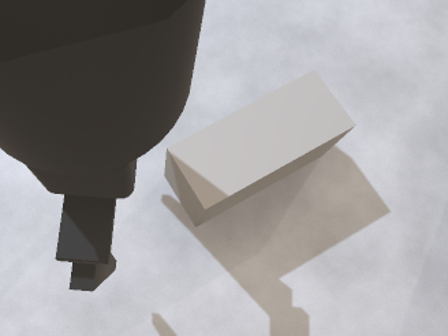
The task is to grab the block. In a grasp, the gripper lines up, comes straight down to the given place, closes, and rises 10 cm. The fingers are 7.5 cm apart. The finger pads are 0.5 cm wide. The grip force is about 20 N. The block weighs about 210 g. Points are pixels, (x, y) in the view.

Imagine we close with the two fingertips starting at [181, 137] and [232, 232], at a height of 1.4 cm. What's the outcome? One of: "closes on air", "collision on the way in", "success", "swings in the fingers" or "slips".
success
